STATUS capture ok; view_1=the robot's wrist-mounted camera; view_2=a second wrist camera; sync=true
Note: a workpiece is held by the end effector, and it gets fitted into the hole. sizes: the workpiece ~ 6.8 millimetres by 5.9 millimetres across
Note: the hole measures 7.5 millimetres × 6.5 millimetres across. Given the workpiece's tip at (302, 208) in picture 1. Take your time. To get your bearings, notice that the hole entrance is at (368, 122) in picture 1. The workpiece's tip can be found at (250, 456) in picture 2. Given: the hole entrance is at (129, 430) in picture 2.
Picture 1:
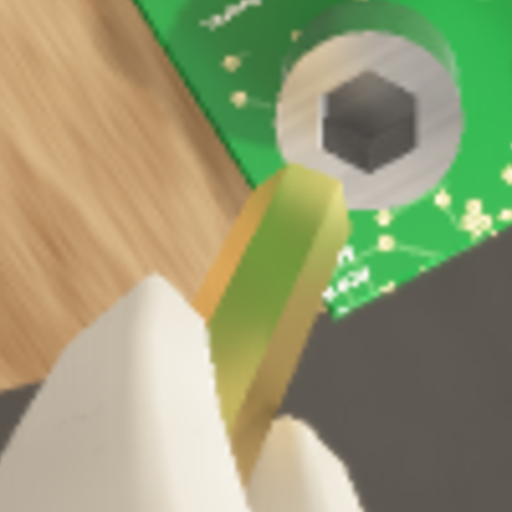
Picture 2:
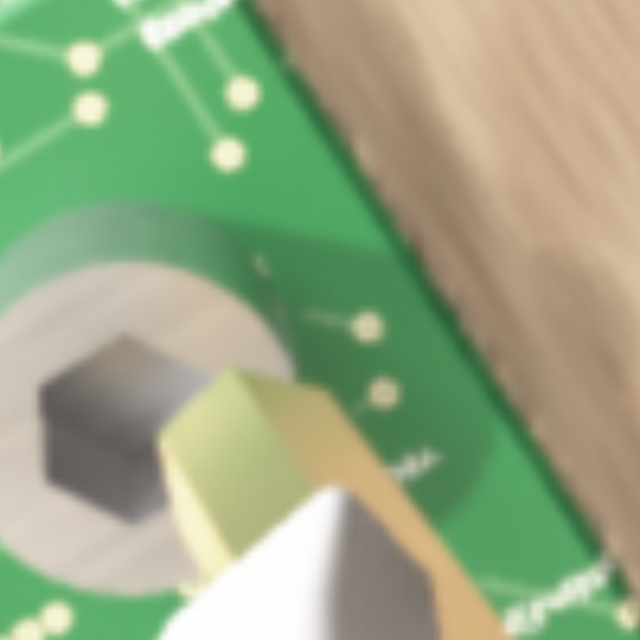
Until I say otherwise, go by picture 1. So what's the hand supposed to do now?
Tilt the workpiece's rear end 8° to the right and 3° toward the viewer, pivoting on its leading end. Twist it 11° clockwise, as seen from its rear end. Move the workpiece 4 mm to the right and 3 mm toward the viewer. Then guide it straight in.
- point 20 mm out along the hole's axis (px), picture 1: (366, 218)
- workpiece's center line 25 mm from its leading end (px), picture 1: (224, 373)
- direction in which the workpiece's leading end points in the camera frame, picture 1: [0.21, -0.36, 0.91]
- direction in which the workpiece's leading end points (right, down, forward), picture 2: [-0.21, -0.23, 0.95]
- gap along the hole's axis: 11 mm
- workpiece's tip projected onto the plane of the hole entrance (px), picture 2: (240, 364)
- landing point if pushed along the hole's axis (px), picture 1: (307, 155)

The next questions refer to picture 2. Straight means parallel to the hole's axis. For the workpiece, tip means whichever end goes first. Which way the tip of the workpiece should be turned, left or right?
It should be turned to the right.

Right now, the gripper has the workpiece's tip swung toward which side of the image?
Left
